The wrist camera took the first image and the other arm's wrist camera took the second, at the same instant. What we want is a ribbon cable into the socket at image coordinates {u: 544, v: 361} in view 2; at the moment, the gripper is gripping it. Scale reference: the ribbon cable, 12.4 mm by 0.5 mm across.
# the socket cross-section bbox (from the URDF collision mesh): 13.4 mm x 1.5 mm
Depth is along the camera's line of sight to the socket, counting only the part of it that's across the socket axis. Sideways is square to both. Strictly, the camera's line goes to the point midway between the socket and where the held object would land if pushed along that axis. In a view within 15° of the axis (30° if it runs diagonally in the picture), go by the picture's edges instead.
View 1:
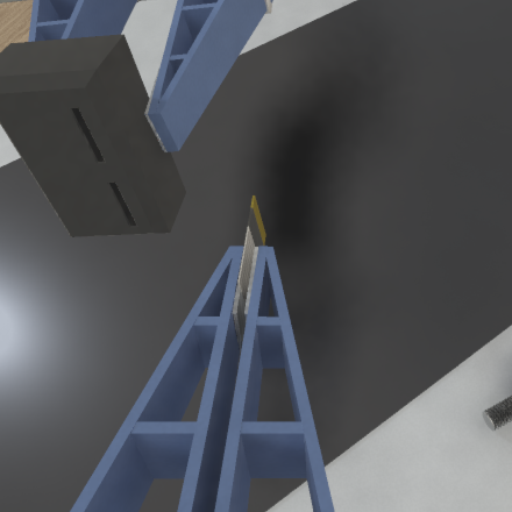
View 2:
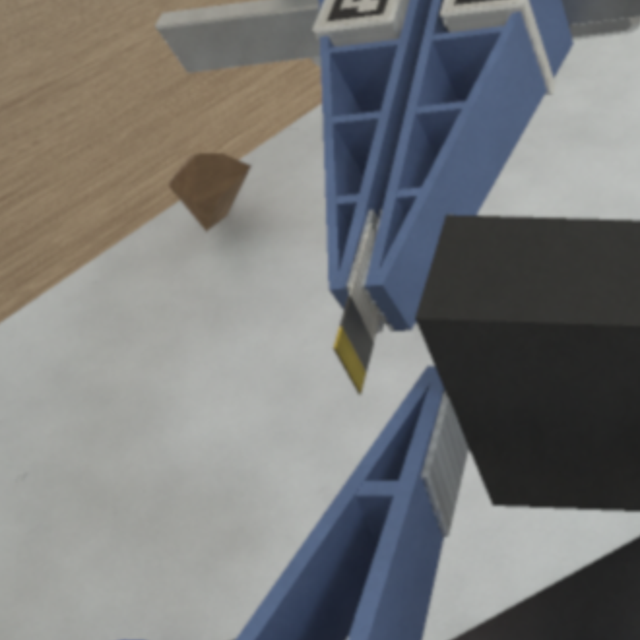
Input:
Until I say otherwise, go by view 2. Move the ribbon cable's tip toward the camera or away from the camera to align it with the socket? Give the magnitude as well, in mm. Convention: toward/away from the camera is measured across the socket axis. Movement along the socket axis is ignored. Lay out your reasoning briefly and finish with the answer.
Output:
View 2: leading end at (347, 372), socket at (544, 361)
View 1: leading end at (259, 215), socket at (123, 205)
Let g be the gap along the axis, d the offset away from view 2's camera, and s the offset to the right in view 2
s ≈ -27.3 mm
In view 2 it looks -6.8 mm out along the axis: 0.83 g - 0.56 d - 0.07 s = -6.8
In view 1 it looks 27.3 mm across the axis (right is positive): 0.87 d - 0.5 s = 27.3
Solving: g = 0.1 mm, d = 15.7 mm
So: toward, 15.7 mm
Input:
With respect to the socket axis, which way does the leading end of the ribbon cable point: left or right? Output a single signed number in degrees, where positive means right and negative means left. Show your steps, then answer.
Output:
Leading end at (347, 372)
10 mm back along its center line: (361, 320)
If it were straight, that would be at (365, 320)
The difference has a component of 3.5 px left
At about 6.63 px/mm, that's 3.5 / 6.63 = 0.5 mm
Its back end leans asin(0.5 / 10) = 3° that way, so its leading end points right
So: 3
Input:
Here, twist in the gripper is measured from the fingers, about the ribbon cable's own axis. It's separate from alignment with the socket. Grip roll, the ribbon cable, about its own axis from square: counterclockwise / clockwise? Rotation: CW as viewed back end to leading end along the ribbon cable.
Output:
counterclockwise
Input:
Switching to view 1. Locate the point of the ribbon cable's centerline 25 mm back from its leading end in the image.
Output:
(245, 301)
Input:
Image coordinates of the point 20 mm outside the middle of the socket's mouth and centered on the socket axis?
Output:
(89, 271)
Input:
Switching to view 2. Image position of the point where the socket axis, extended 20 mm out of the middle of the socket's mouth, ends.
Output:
(563, 259)
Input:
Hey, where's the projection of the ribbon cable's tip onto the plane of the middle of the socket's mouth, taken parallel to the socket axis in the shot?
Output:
(347, 373)
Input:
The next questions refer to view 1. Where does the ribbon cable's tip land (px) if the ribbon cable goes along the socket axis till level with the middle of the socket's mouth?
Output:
(259, 215)
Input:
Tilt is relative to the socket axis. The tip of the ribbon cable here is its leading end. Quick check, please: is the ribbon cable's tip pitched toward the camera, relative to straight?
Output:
No
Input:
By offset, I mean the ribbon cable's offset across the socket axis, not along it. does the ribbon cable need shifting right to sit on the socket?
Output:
no
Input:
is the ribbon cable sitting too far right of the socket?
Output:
yes
